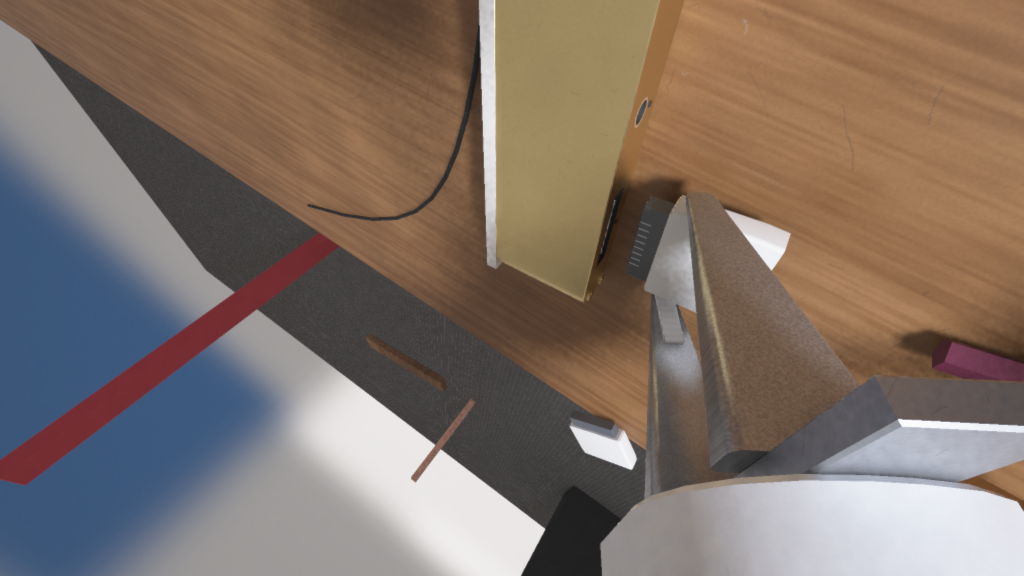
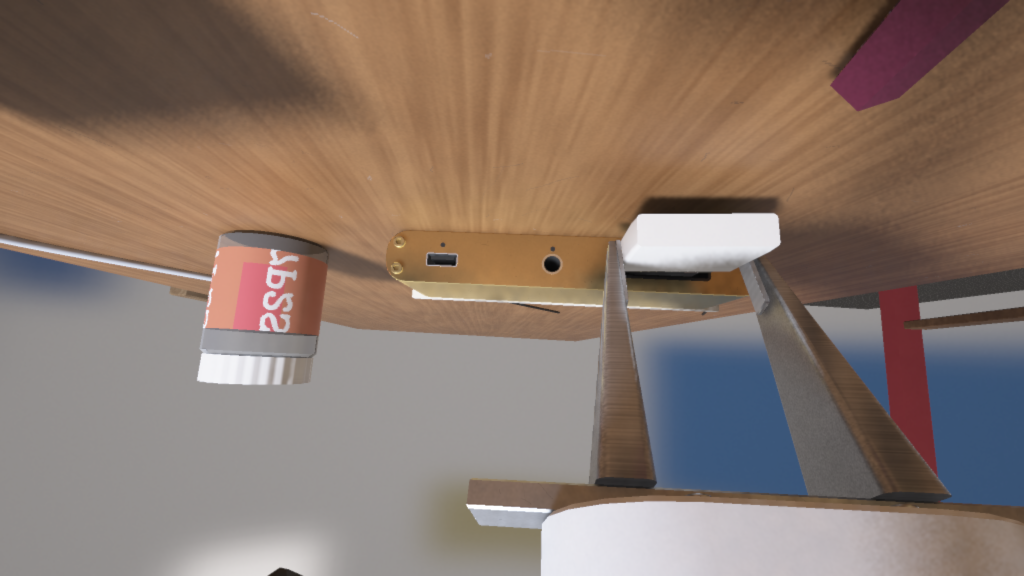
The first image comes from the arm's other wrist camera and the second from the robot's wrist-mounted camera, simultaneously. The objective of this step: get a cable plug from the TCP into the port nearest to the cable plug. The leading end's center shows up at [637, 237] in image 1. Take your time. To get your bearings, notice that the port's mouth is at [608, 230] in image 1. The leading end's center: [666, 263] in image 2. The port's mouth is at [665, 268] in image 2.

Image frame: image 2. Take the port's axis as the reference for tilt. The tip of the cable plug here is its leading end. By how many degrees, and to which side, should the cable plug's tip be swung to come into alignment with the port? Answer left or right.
2 degrees, left

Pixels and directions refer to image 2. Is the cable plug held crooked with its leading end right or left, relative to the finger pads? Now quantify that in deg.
0°

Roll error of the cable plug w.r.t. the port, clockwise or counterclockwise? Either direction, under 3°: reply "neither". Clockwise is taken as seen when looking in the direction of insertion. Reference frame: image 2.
neither

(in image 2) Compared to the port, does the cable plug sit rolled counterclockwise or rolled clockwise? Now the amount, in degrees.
counterclockwise, 2°
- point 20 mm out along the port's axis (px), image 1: [660, 252]
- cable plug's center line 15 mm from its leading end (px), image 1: [678, 253]
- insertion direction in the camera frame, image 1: [-0.84, -0.44, 0.33]
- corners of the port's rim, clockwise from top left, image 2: [624, 258], [708, 261], [708, 278], [624, 275]
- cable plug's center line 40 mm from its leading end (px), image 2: [705, 231]
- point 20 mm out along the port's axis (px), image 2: [683, 256]
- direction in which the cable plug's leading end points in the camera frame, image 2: [0.09, 0.17, 0.98]
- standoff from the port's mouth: 10.7 mm
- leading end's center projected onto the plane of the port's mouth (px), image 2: [658, 269]
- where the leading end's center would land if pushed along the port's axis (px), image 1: [609, 225]
